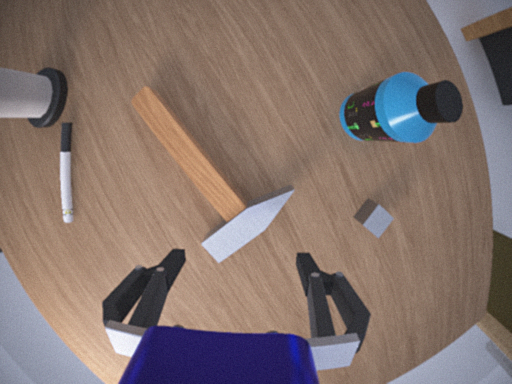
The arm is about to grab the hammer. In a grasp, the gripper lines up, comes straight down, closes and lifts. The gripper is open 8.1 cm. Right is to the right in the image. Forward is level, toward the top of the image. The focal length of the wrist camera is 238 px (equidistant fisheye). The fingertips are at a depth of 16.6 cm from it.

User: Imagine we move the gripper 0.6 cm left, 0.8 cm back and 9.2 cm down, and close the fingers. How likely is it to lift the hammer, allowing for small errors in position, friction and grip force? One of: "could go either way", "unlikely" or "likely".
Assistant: could go either way

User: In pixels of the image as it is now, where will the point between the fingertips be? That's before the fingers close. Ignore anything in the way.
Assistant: (240, 224)

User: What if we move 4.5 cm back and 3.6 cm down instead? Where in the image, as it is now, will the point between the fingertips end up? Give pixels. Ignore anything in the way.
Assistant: (243, 281)

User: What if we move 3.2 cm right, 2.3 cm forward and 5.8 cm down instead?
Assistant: (278, 205)
